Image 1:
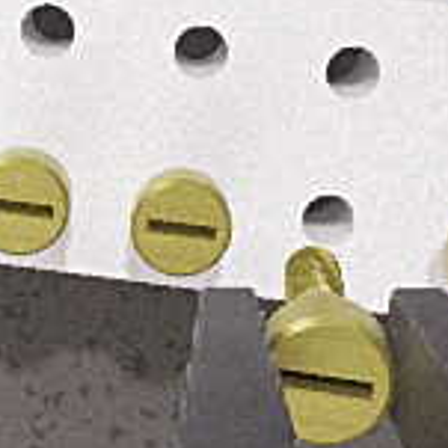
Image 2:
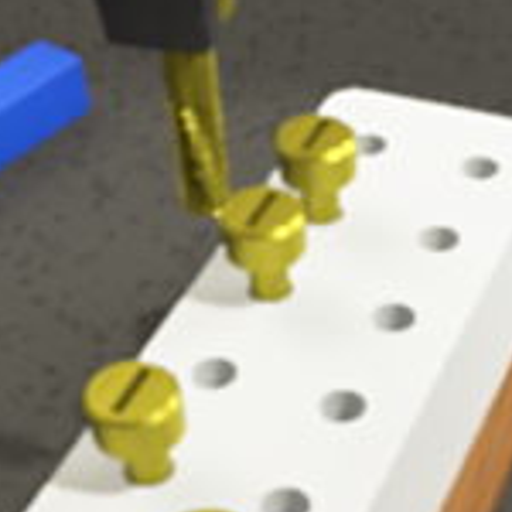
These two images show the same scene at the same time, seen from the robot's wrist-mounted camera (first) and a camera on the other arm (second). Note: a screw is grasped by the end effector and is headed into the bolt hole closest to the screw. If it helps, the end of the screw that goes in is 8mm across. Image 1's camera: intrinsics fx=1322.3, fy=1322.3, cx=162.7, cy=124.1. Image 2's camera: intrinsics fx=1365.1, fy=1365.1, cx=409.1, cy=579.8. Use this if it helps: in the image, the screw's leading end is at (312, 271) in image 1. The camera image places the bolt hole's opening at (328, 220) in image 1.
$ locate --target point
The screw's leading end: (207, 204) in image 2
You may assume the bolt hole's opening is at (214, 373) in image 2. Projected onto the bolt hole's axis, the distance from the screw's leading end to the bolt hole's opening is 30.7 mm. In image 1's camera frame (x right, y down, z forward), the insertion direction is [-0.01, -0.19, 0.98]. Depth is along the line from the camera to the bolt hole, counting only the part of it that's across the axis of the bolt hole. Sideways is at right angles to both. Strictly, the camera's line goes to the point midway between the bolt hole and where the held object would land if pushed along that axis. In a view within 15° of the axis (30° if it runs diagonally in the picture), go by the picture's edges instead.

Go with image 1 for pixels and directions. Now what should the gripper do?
Swing the screw's back end 5 degrees right, pivoting on its tip. Move the screw 5.3 mm right and 3.5 mm away from the camera. Then slide it straight in.

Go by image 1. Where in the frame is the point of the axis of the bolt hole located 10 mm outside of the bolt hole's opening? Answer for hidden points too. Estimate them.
(336, 237)

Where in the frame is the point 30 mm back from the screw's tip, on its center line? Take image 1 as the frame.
(321, 352)

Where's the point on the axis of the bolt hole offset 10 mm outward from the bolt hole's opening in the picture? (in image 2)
(206, 329)

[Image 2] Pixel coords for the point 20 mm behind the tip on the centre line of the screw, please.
(190, 85)

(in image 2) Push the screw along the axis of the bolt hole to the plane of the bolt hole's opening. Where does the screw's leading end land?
(230, 350)

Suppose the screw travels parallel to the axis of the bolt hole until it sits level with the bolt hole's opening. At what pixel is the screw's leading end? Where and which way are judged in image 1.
(289, 214)

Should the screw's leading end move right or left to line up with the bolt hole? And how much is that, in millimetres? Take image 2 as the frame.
left, 3.4 mm

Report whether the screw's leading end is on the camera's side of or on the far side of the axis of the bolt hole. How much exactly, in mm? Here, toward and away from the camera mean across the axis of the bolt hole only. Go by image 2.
far side, 5.3 mm

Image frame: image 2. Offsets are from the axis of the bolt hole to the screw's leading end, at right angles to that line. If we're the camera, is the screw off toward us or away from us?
away from us
